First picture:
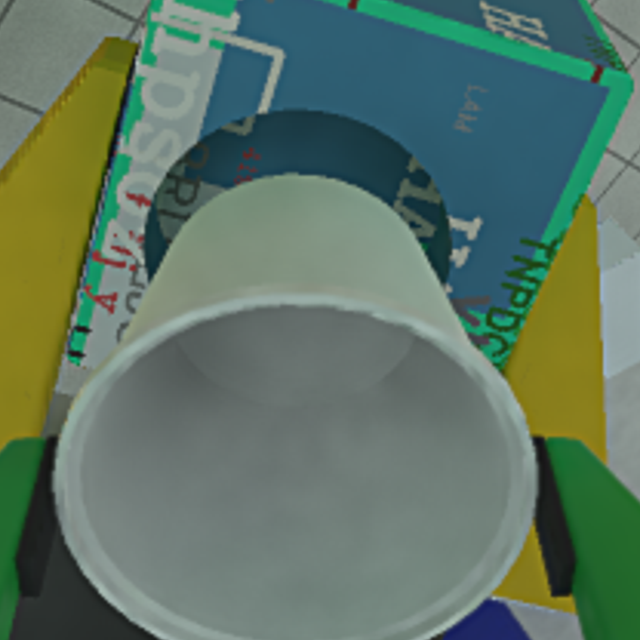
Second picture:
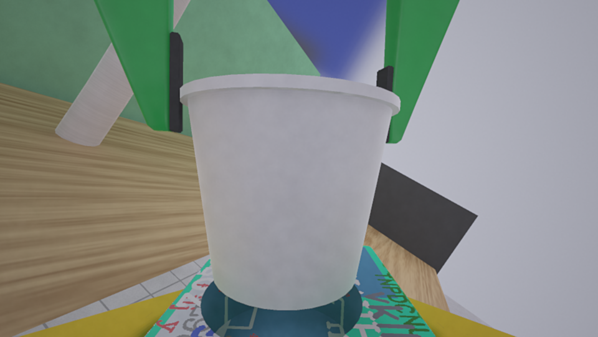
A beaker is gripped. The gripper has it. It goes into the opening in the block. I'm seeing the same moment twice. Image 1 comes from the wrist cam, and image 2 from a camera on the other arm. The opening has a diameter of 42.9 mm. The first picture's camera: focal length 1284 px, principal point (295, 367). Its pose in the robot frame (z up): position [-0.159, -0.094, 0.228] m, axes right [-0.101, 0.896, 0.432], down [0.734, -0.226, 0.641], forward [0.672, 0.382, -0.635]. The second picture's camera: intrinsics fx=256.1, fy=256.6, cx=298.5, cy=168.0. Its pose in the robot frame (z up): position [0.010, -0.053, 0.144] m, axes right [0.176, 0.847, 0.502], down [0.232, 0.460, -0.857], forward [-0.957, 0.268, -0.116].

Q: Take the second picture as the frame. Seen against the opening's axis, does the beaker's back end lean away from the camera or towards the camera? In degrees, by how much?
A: 0°

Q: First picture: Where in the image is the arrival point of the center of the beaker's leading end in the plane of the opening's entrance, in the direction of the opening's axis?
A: (296, 269)

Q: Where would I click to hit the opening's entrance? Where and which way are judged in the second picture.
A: (283, 291)

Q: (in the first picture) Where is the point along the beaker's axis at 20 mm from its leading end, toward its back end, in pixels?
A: (295, 382)

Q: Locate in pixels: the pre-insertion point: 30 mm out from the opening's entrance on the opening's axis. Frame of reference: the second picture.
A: (286, 184)

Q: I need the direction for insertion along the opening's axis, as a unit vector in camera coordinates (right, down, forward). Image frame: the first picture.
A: [0.01, -0.55, 0.83]

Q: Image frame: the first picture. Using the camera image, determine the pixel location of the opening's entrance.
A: (297, 255)

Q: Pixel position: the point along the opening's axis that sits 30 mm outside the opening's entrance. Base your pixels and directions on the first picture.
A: (295, 375)

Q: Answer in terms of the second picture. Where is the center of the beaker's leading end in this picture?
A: (285, 267)

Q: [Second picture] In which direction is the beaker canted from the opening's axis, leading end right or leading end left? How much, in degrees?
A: 0°

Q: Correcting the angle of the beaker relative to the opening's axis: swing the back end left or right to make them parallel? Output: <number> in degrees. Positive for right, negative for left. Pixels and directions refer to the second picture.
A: 0

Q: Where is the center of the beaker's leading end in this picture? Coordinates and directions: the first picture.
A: (295, 298)

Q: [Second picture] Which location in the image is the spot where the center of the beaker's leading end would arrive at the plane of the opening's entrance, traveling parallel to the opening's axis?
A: (284, 296)

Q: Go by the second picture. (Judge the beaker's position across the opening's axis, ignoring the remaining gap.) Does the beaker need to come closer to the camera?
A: No.

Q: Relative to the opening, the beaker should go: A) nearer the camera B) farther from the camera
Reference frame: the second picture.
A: B

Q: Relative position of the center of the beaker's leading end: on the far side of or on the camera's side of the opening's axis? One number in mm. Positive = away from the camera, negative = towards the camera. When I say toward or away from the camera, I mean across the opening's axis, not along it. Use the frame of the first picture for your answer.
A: 2.3
